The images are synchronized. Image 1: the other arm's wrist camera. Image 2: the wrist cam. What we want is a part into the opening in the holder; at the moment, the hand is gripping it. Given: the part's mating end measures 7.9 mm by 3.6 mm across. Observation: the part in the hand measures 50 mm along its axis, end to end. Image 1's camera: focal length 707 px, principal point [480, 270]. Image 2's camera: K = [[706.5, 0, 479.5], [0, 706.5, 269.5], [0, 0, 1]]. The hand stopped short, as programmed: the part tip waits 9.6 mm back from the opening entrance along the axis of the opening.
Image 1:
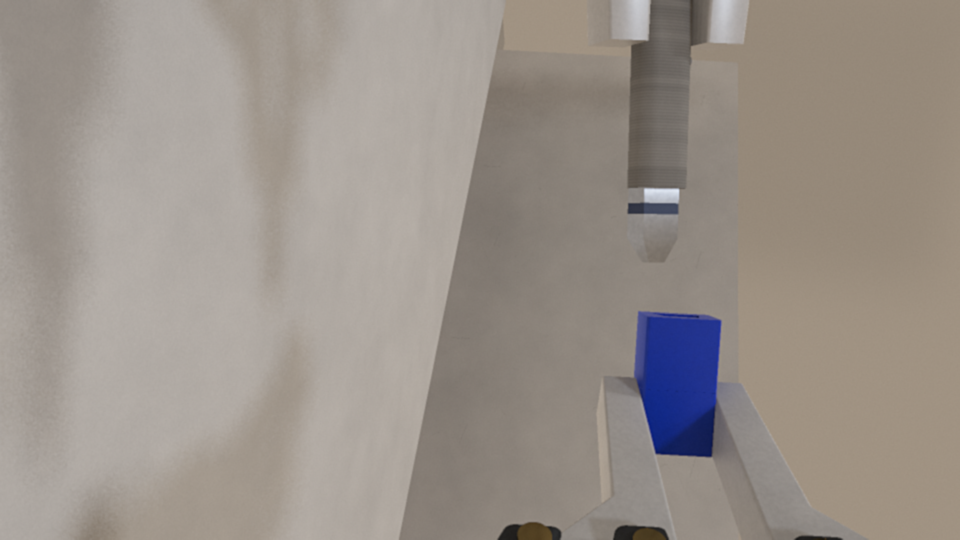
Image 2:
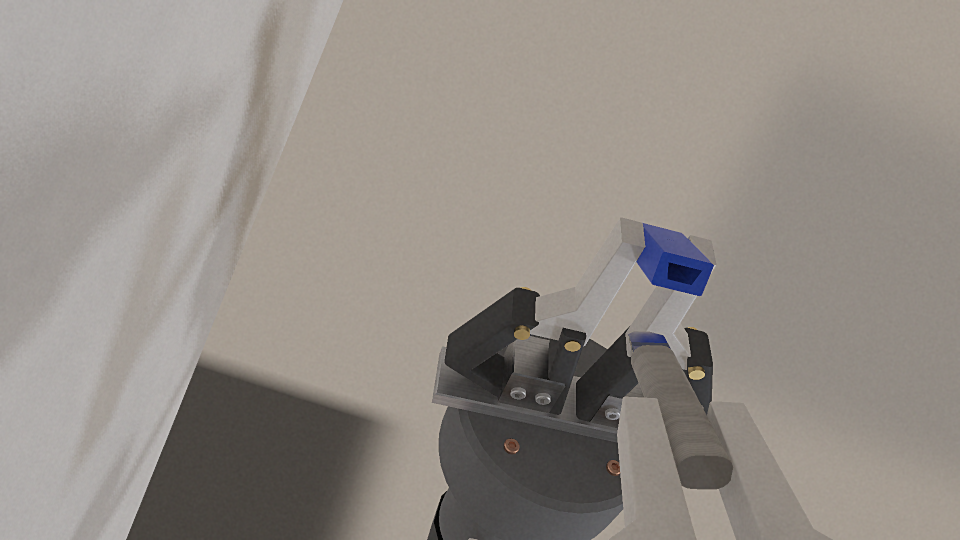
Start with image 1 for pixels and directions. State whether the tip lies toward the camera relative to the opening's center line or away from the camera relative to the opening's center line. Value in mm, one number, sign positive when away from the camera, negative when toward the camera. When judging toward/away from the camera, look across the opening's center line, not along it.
-14.9
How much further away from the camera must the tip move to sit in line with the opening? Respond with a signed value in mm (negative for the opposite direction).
14.9
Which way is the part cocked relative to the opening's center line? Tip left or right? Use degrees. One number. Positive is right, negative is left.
2
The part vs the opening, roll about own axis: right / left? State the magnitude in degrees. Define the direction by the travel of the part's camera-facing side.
Right, 13°
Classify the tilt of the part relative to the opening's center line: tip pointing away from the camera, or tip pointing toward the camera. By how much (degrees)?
Away, 2°
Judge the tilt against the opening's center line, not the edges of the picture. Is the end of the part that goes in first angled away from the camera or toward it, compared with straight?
away
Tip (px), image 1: [654, 262]
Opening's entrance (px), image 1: [678, 315]
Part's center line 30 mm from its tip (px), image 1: [660, 70]
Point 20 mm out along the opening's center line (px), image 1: [686, 203]
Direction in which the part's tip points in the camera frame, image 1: [-0.01, 1.00, 0.07]
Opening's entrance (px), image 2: [682, 274]
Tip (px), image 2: [641, 334]
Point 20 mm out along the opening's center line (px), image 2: [711, 308]
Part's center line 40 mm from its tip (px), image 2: [688, 436]
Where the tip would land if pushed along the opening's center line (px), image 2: [631, 317]
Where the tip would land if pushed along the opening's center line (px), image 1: [650, 322]
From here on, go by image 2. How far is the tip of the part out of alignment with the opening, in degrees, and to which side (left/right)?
2 degrees, right
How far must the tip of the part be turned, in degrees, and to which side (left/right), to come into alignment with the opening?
2 degrees, left
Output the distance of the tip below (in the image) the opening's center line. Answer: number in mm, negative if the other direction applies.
10.8
